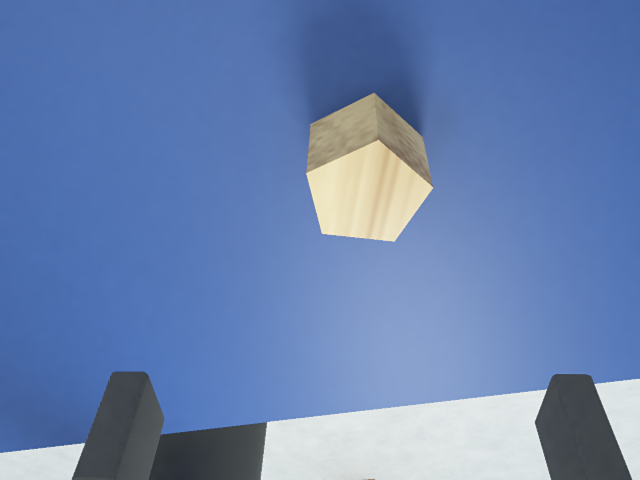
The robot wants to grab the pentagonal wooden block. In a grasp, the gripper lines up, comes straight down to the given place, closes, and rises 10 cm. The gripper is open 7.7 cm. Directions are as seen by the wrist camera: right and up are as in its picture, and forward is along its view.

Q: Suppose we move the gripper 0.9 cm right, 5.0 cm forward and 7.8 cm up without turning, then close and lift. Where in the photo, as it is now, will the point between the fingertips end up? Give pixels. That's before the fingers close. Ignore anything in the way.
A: [369, 78]

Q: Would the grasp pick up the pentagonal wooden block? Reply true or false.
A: false
